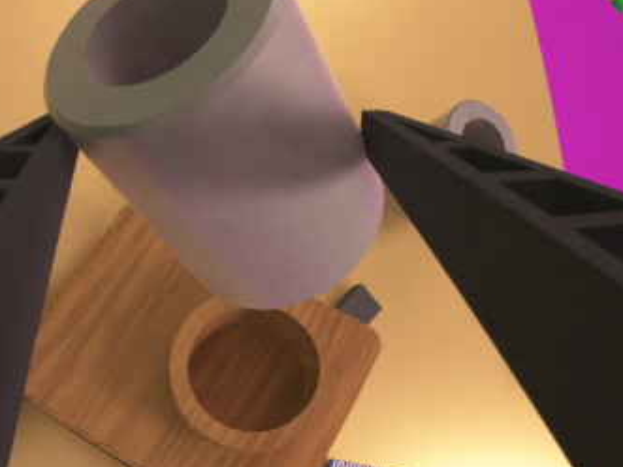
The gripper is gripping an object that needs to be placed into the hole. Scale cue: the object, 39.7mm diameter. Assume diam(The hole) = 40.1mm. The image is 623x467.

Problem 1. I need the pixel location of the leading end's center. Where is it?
[282, 214]
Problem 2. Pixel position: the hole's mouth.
[254, 367]
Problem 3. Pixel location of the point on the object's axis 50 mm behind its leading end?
[157, 30]
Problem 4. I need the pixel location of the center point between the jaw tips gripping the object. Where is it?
[222, 130]
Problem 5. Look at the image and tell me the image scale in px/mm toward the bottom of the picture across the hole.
3.2
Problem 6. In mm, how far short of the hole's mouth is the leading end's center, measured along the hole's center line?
Hard to tell when looking along the axis: roughly 78 to 101 mm. A side view would help.
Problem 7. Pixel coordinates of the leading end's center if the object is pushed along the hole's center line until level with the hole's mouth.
[232, 333]
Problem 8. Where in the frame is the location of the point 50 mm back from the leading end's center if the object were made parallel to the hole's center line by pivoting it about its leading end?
[341, 62]
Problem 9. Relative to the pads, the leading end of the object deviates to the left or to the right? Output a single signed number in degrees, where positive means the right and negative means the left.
29
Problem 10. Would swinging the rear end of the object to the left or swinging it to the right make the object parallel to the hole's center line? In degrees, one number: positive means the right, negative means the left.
29
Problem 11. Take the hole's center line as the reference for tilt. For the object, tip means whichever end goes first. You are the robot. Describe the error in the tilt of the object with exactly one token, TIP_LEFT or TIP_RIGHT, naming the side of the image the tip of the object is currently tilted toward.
TIP_RIGHT
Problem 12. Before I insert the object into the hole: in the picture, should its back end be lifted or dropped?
Dropped
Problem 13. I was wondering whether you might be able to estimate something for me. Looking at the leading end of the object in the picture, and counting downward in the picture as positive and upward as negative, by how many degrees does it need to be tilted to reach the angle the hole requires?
-13°
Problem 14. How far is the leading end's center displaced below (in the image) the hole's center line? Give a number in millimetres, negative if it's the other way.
-10.8
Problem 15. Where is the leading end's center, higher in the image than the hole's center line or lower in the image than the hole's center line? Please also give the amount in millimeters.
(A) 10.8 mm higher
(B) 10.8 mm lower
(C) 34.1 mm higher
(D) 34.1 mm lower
A
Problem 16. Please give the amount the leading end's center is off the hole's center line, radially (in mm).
12.5 mm
